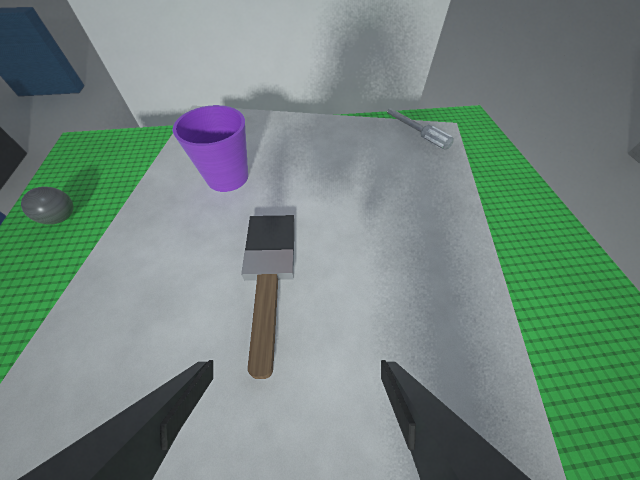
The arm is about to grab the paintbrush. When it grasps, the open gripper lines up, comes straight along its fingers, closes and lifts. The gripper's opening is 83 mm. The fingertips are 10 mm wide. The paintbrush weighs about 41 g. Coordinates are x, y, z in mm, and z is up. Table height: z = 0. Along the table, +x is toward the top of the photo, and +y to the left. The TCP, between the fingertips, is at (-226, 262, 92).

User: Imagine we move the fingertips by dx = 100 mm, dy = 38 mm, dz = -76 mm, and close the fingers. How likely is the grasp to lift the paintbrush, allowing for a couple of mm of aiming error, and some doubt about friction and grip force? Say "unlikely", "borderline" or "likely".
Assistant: unlikely

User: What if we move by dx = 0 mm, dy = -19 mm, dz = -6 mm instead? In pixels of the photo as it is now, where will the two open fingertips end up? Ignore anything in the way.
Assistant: (254, 371) and (416, 371)

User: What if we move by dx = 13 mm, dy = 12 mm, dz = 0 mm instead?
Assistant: (196, 342) and (355, 342)

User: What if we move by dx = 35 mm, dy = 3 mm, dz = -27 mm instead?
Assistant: (234, 318) and (361, 318)

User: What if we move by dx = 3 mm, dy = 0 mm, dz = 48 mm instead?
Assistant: (175, 334) and (404, 334)
